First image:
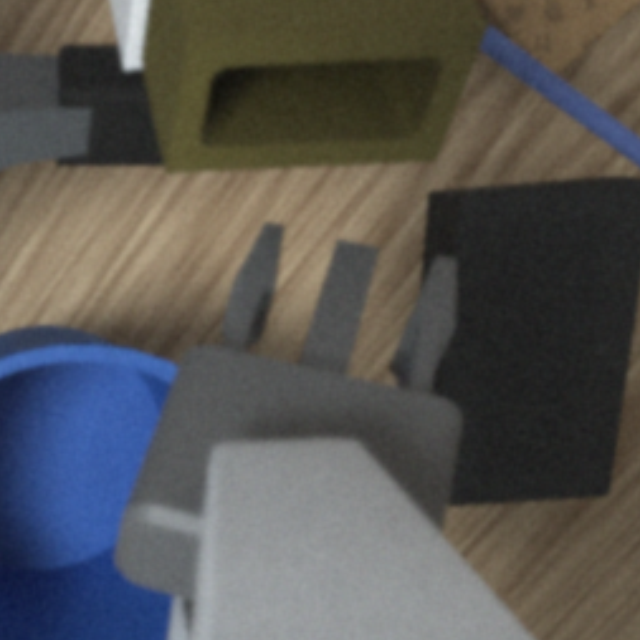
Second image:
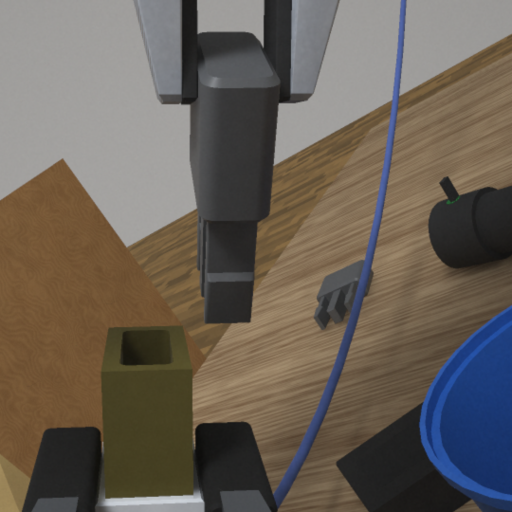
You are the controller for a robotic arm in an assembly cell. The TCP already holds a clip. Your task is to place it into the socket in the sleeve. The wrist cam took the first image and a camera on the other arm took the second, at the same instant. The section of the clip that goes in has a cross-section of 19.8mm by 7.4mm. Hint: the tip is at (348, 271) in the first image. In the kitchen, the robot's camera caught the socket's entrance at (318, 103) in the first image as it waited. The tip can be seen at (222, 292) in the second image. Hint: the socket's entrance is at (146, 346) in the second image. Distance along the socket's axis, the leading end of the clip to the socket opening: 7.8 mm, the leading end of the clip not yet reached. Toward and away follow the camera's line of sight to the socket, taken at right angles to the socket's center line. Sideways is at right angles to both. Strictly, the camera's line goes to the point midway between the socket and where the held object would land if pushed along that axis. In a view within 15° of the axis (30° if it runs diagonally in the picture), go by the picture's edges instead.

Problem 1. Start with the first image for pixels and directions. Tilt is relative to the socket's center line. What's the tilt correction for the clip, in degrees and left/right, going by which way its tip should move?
19.2° left
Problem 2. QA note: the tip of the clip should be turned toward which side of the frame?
Left
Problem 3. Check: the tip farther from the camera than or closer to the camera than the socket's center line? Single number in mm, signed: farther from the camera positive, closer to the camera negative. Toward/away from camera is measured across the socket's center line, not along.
+13.6
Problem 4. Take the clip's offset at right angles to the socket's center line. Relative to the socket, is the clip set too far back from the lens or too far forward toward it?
Too far back from the lens, 13.6 mm.
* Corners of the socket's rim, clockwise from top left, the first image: (213, 67), (447, 56), (417, 138), (197, 148)
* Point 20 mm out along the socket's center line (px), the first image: (369, 244)
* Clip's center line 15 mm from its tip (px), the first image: (320, 374)
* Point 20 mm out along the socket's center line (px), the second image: (143, 224)
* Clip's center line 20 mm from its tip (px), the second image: (227, 184)
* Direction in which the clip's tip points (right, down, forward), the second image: [-0.01, 0.83, 0.55]
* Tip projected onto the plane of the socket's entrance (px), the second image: (222, 336)
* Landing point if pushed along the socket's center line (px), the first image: (331, 220)
